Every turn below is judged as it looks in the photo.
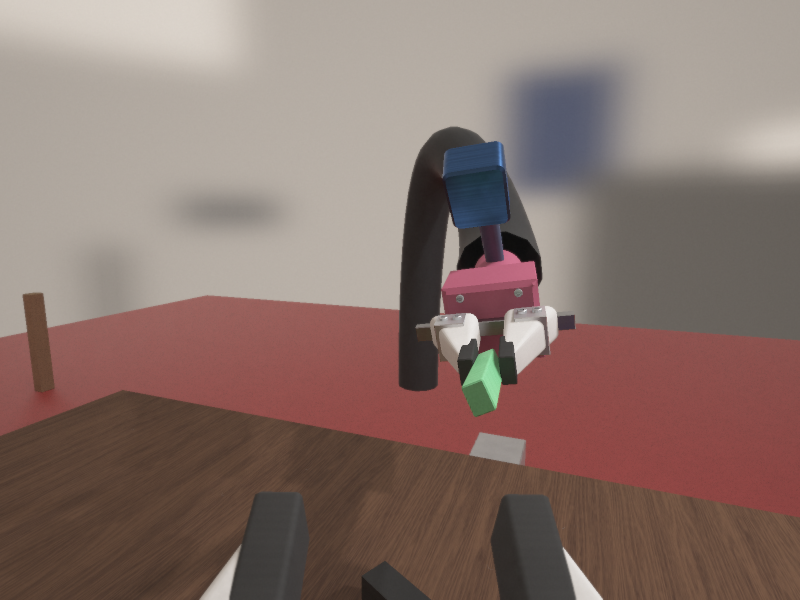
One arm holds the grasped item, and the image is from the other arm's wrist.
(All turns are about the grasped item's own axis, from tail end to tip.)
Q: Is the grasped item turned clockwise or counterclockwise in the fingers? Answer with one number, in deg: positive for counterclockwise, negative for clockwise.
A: 18.5
